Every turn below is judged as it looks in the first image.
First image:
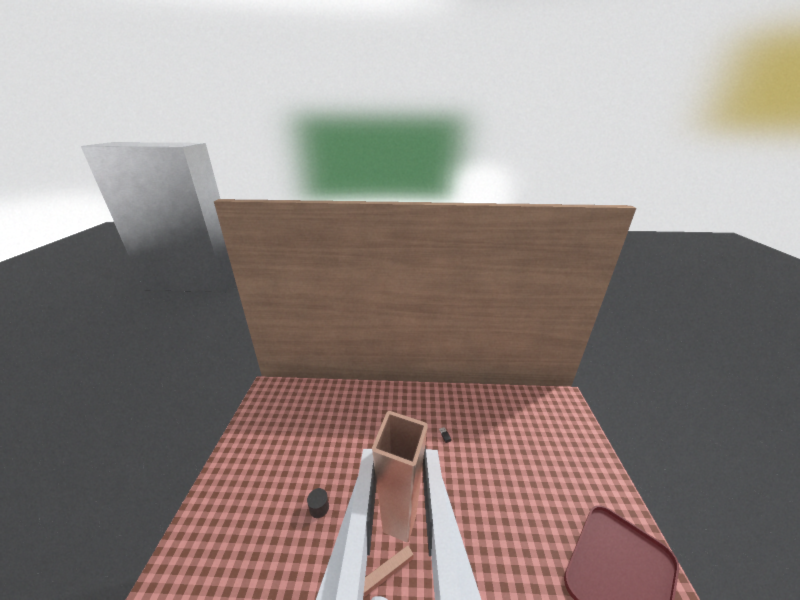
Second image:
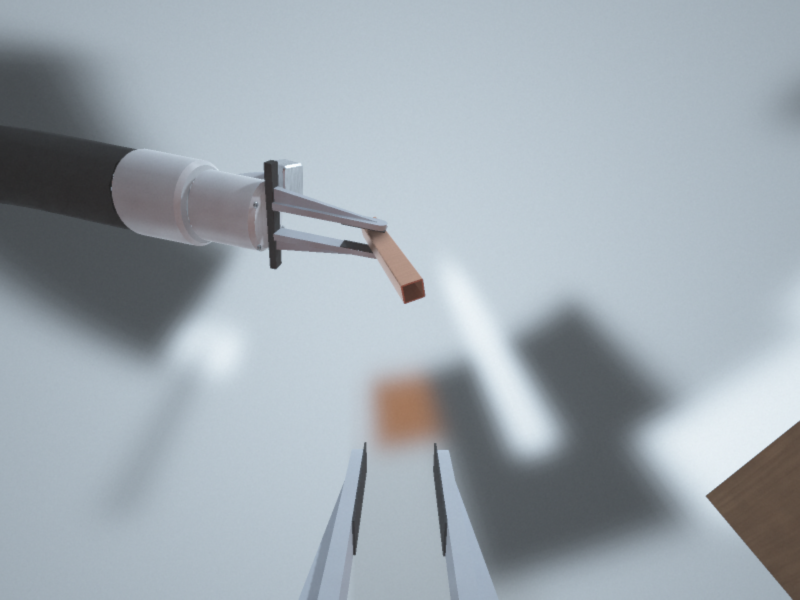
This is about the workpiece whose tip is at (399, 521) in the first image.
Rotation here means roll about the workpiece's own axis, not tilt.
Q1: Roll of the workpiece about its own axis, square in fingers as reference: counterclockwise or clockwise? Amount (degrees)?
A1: 19° clockwise
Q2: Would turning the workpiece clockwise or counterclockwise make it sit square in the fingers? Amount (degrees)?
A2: 19° counterclockwise
